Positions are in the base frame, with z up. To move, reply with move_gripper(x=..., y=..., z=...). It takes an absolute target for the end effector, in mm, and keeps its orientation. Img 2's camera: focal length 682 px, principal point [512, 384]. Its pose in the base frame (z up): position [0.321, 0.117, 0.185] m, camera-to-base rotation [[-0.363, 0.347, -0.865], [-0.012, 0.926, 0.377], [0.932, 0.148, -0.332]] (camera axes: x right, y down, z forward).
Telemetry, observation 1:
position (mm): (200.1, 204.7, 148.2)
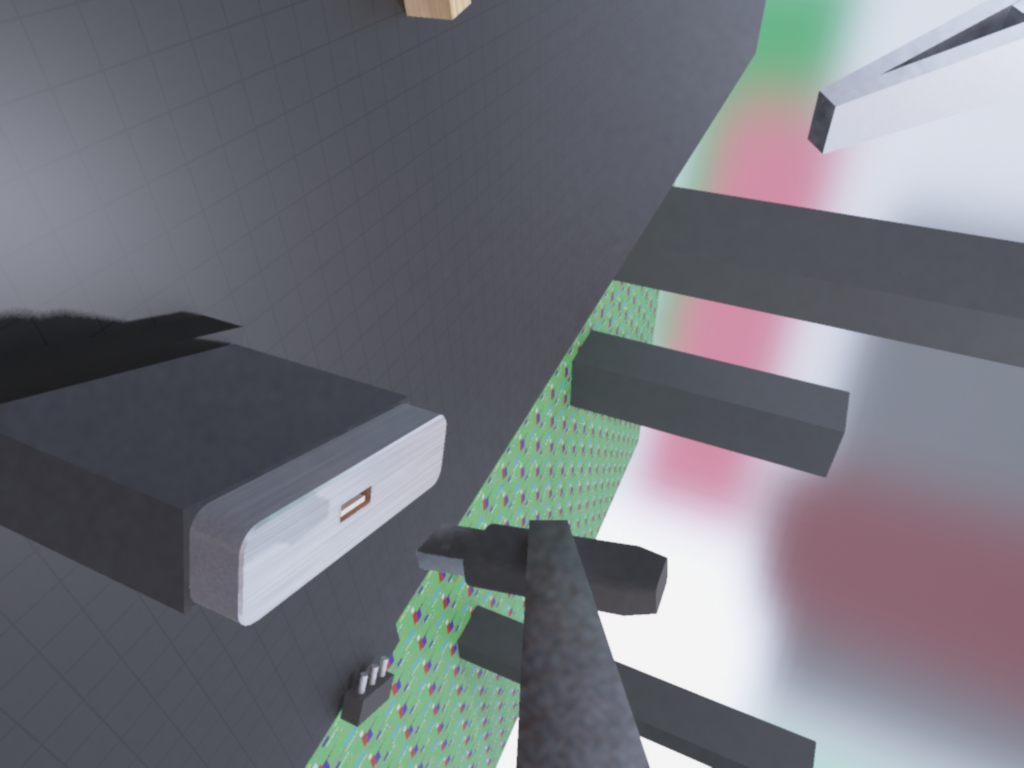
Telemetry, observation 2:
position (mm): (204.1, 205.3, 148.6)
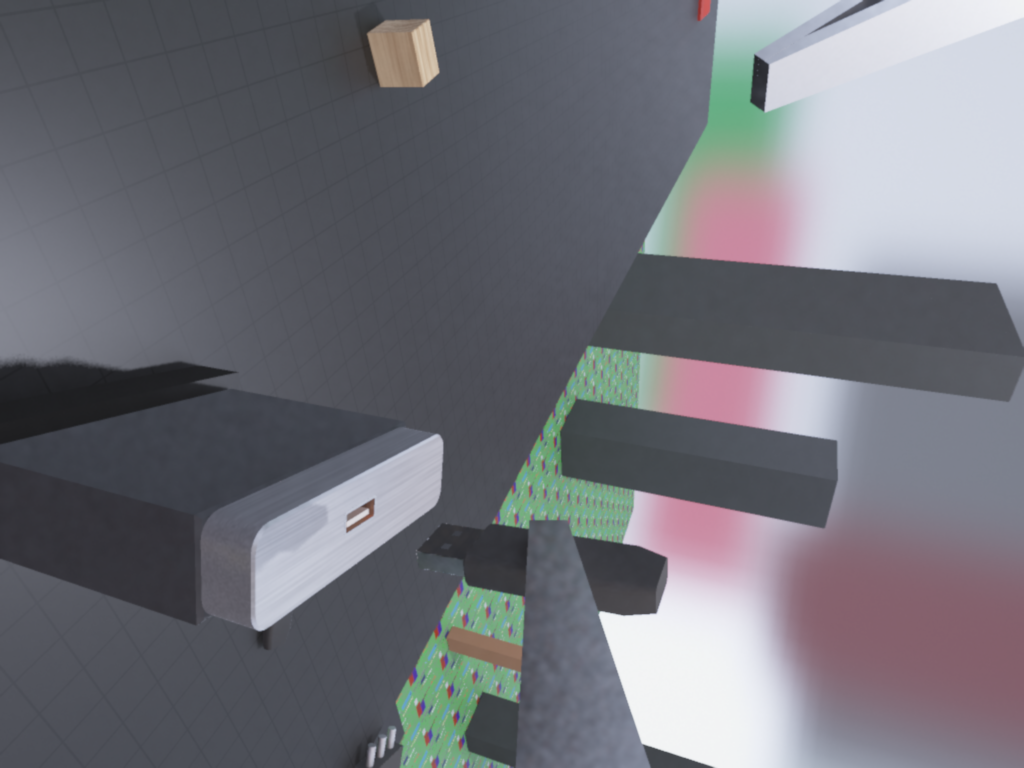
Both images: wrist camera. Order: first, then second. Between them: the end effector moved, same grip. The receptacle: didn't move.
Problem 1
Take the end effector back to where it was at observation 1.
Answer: move_gripper(x=200.1, y=204.7, z=148.2)
